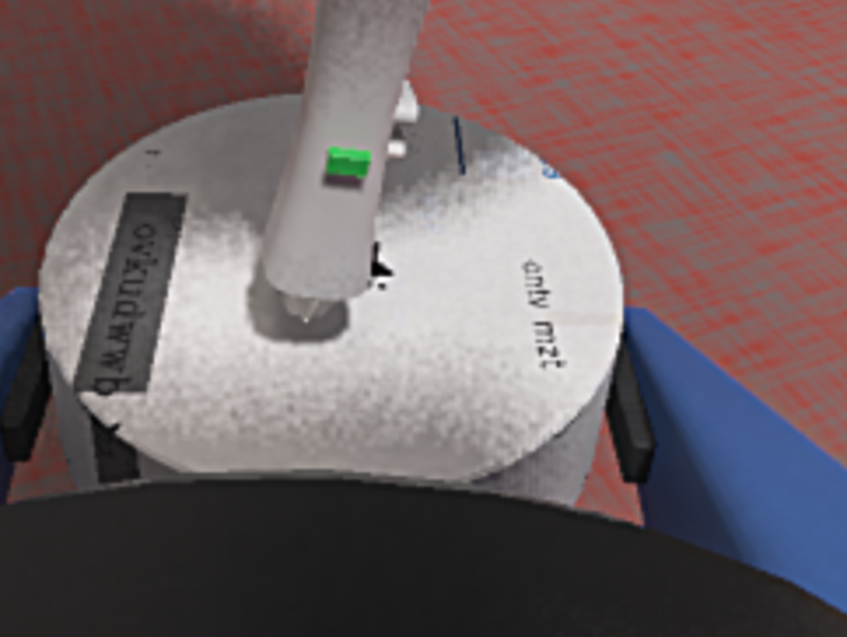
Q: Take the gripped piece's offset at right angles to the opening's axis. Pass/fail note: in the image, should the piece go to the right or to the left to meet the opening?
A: To the right

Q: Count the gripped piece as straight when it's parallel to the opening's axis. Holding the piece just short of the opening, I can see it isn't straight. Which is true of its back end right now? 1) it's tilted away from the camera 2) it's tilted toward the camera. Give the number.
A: 1

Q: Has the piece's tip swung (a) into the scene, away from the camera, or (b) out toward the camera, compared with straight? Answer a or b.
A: b

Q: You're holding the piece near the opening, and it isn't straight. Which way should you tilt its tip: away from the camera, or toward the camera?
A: away

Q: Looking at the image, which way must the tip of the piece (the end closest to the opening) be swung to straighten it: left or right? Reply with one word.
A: right

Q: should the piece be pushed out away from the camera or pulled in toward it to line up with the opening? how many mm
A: pushed out away from the camera, 9.2 mm

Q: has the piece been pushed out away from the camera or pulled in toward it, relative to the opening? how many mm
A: pulled in toward the camera, 9.2 mm
